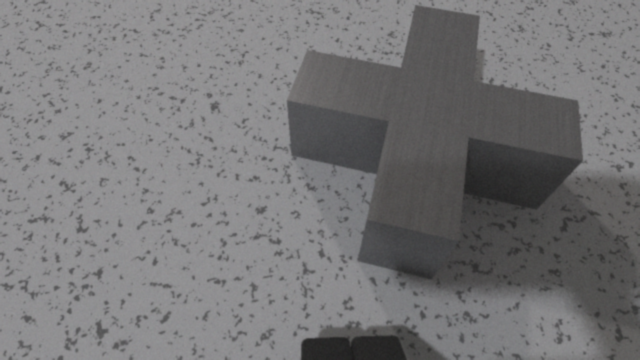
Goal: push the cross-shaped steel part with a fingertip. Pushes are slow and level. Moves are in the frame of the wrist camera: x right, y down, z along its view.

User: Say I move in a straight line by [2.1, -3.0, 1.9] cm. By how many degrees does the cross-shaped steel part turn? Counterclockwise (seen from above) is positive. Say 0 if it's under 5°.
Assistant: 13

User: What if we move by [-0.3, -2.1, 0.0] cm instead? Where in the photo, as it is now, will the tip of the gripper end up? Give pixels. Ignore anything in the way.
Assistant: [337, 271]
